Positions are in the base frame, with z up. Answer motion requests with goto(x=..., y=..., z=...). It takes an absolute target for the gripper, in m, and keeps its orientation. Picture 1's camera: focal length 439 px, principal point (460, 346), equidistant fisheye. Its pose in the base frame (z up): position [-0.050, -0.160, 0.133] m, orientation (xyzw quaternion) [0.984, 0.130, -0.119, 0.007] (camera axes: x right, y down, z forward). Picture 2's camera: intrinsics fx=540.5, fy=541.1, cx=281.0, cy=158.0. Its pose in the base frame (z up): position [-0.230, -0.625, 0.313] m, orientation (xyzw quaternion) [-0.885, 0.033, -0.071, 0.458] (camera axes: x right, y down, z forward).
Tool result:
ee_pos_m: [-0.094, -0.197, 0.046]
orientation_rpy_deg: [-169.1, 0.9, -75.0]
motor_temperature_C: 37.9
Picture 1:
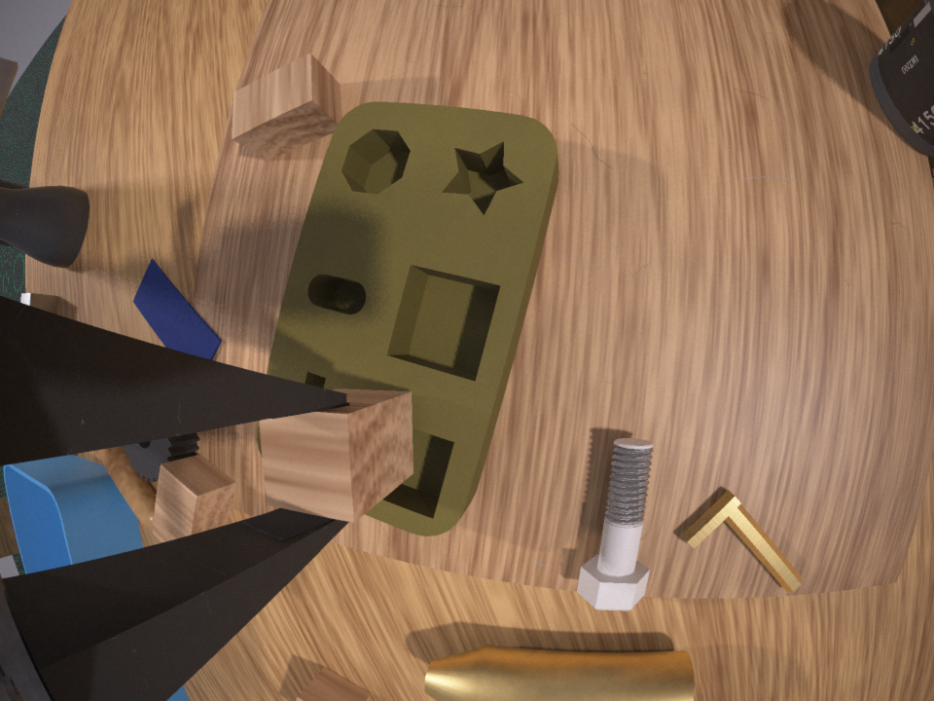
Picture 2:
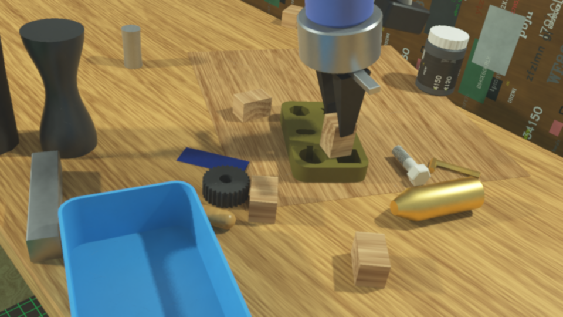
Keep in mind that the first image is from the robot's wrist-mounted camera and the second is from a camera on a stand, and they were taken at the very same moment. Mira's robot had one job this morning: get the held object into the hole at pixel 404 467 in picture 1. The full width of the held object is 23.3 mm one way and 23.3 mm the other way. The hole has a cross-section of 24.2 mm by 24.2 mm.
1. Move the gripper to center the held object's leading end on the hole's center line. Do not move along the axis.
goto(x=-0.083, y=-0.205, z=0.046)
